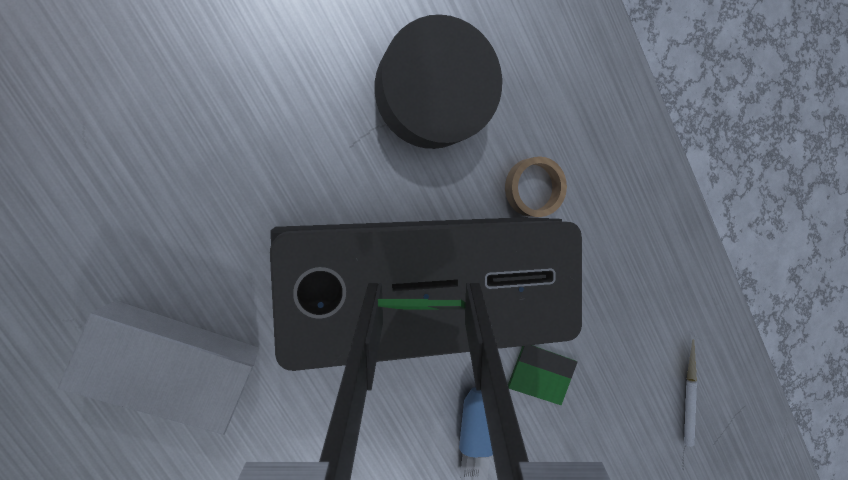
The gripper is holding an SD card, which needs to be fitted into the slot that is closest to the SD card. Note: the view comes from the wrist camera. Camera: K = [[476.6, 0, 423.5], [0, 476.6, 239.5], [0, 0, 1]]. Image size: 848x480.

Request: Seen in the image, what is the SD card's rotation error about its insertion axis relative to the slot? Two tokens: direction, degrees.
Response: clockwise 3
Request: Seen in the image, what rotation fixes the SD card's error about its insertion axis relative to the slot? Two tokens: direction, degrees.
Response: anticlockwise 3
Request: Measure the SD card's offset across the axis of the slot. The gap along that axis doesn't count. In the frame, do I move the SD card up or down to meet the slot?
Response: up
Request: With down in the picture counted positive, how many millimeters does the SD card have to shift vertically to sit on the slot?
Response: -6.3 mm
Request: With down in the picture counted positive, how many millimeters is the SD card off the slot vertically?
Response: 6.3 mm
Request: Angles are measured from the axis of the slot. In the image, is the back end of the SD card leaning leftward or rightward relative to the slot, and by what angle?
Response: Leftward, 22°
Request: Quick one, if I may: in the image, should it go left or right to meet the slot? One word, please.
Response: left
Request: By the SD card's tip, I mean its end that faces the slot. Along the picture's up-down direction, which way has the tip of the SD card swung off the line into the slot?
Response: Downward
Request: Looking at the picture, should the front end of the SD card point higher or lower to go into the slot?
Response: higher
